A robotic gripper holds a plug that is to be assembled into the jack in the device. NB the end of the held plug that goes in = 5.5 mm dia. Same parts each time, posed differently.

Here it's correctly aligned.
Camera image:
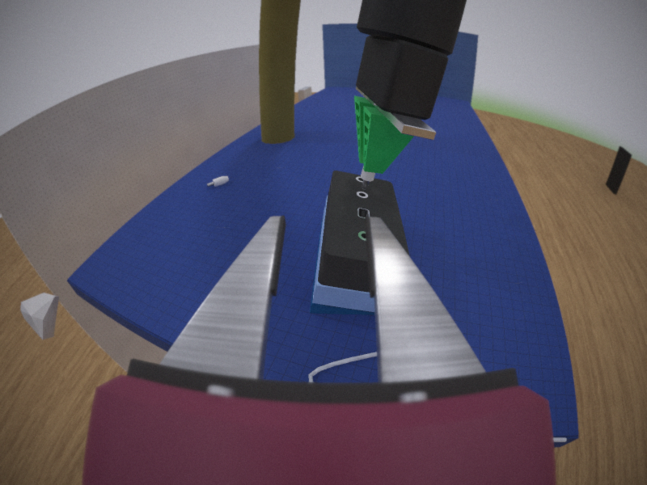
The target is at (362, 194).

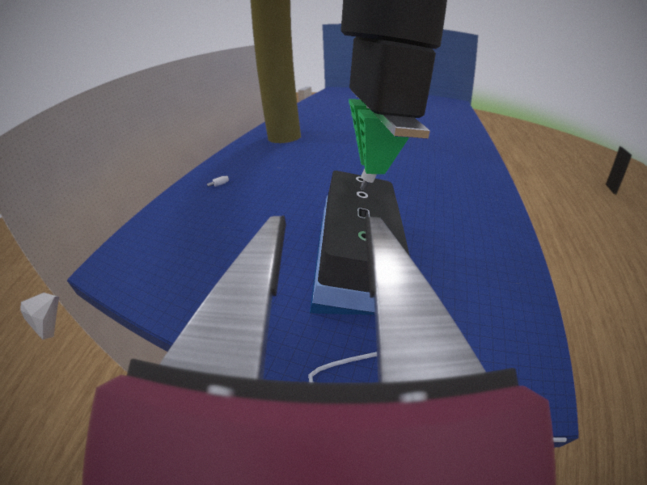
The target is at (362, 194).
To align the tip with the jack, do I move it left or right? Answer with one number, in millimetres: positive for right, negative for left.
1.2

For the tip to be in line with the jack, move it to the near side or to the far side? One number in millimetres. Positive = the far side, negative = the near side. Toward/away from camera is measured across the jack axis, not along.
1.4

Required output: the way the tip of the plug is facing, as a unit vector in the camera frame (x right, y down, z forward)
[-0.31, 0.73, 0.61]

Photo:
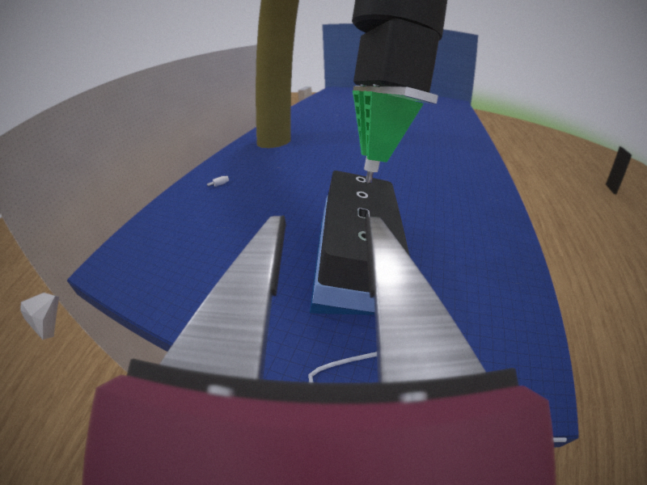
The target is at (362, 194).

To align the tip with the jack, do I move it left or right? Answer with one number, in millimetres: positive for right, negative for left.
-2.1

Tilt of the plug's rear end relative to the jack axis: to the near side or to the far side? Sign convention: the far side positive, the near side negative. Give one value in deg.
11

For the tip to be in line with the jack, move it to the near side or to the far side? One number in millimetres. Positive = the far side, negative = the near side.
6.1

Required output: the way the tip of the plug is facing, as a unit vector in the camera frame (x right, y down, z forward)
[-0.14, 0.87, 0.48]

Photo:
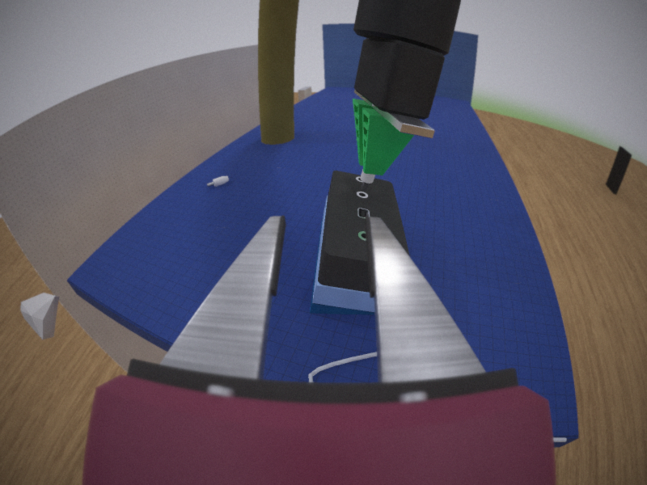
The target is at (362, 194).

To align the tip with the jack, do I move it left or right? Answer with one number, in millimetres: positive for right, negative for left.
0.2

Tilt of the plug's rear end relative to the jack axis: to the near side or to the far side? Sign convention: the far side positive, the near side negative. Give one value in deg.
-2

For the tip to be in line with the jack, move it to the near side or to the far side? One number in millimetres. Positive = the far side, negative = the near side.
-0.1

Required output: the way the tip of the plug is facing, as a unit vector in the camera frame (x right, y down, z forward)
[-0.18, 0.72, 0.67]

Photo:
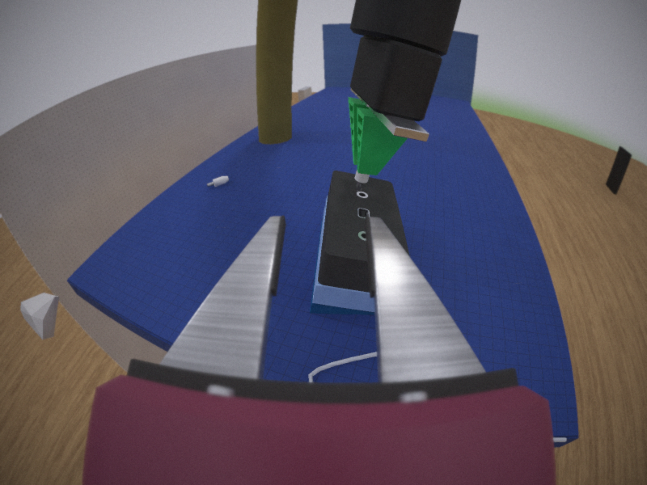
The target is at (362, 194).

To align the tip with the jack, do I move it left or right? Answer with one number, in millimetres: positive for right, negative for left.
4.7

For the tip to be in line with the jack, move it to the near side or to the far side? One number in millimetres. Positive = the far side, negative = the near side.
1.9

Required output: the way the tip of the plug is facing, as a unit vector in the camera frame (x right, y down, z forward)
[-0.17, 0.72, 0.67]

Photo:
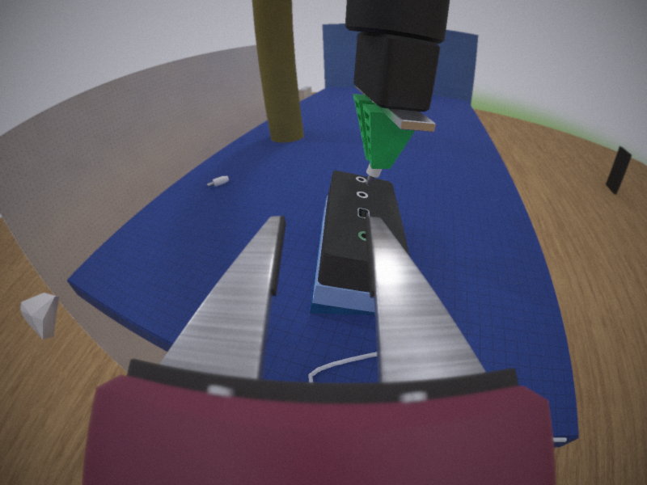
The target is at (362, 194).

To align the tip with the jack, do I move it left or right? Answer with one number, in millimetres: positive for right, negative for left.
-2.3

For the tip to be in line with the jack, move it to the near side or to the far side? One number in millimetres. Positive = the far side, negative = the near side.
-1.2

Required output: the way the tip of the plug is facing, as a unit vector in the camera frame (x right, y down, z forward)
[-0.29, 0.74, 0.61]

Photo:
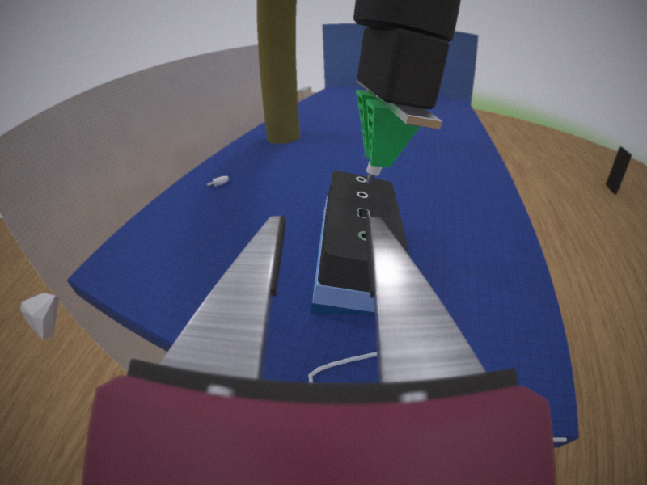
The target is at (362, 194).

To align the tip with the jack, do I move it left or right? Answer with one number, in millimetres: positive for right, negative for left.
-2.6

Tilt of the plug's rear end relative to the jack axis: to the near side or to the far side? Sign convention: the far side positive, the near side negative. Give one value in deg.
2

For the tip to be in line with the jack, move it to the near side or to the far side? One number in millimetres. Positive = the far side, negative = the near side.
2.9

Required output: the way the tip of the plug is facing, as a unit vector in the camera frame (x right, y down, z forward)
[-0.24, 0.74, 0.63]

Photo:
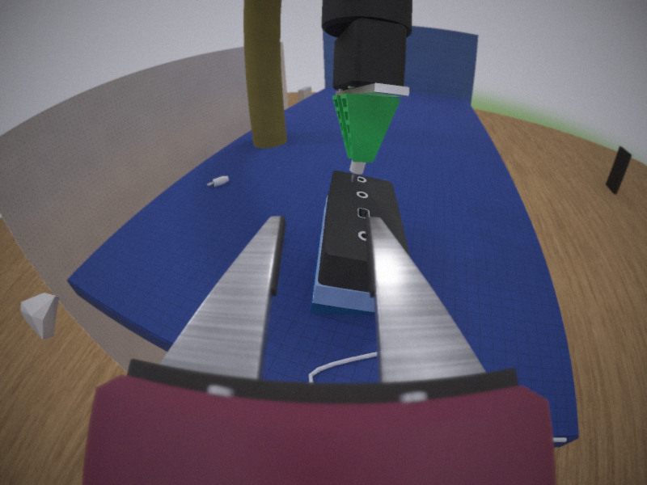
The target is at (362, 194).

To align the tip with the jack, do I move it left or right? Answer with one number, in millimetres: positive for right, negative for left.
10.4

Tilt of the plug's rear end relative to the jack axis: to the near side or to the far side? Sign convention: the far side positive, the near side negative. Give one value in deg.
0

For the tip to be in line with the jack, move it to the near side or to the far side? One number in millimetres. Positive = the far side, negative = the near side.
3.2

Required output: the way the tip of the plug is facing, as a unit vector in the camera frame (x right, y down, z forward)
[-0.17, 0.75, 0.64]
